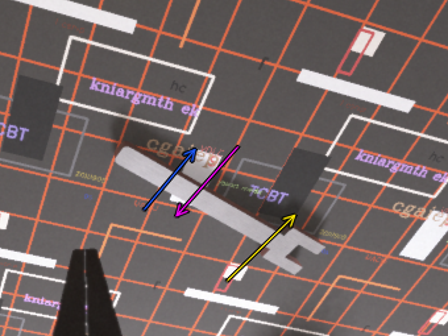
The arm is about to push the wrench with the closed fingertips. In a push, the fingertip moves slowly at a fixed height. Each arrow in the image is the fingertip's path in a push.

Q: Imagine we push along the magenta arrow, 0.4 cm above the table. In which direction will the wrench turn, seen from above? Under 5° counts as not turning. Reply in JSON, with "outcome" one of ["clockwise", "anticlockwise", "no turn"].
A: {"outcome": "anticlockwise"}
